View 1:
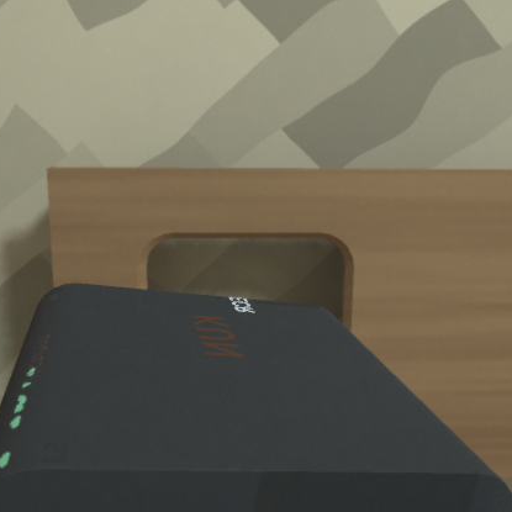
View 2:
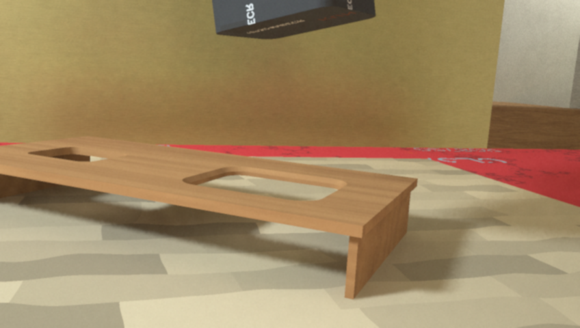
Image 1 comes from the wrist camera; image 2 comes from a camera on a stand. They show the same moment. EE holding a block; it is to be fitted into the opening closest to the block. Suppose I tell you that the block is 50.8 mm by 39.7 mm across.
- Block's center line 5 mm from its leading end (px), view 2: (294, 11)
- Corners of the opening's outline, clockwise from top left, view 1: (144, 239), (348, 239), (341, 389), (148, 391)
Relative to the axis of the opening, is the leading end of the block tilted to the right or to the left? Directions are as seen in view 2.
Right
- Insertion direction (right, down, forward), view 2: [-0.06, 0.98, 0.17]
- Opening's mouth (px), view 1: (246, 317)
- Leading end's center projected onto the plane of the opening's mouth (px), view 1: (200, 287)
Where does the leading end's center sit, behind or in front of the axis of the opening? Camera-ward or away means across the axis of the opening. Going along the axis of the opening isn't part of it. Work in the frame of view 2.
In front
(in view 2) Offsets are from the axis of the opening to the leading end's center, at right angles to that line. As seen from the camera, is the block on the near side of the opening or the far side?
near
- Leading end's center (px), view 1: (183, 406)
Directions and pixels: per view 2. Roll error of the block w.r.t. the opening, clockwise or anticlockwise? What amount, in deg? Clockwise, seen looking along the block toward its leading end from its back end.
9.5° clockwise
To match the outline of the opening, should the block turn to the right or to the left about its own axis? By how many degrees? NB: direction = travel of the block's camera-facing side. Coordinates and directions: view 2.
9.5° right
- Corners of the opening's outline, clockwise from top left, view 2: (178, 181), (234, 166), (347, 181), (309, 201)
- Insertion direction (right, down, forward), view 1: [-0.05, -0.19, 0.98]
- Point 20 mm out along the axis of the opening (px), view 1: (249, 347)
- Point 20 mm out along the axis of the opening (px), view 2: (269, 133)
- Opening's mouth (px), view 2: (266, 181)
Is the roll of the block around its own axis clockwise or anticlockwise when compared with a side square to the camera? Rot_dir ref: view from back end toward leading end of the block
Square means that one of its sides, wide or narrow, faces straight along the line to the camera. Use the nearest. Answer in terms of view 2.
Clockwise
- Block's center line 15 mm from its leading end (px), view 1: (196, 459)
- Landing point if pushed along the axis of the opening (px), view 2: (286, 189)
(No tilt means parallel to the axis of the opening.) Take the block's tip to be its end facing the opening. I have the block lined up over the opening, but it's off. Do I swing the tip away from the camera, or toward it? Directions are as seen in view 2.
Away from the camera.
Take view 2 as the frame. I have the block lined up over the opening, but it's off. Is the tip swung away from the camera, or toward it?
Toward the camera.
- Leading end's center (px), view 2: (296, 25)
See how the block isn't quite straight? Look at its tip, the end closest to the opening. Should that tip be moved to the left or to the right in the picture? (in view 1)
Right
